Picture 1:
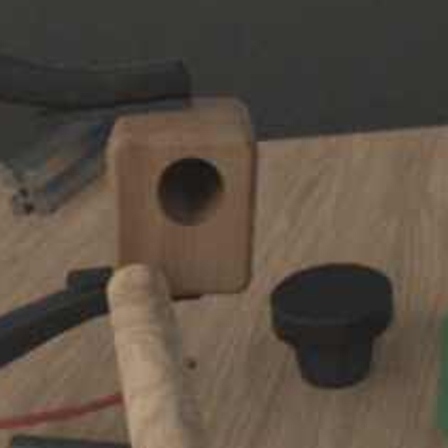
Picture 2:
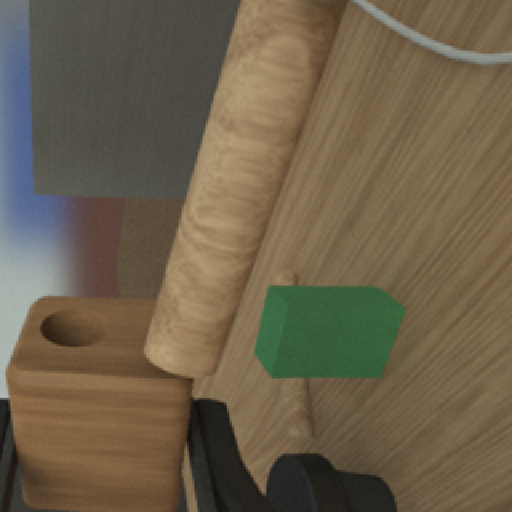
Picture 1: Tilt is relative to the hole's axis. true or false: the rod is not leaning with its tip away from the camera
true

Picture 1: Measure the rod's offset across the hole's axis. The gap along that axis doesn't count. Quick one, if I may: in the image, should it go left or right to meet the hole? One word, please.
right

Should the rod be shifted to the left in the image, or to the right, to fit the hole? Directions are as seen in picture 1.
It should be shifted to the right.

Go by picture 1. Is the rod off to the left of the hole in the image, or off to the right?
It's off to the left.

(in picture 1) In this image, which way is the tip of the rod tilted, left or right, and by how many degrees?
Left, 11 degrees

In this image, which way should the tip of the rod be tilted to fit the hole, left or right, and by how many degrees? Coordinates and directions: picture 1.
Right, 11 degrees

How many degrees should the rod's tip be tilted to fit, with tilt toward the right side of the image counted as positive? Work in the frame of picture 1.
11°

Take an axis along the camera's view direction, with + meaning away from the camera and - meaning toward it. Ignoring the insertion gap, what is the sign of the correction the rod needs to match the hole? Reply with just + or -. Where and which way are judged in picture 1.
-

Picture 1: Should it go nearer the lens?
Yes

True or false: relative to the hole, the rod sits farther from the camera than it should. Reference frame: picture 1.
True
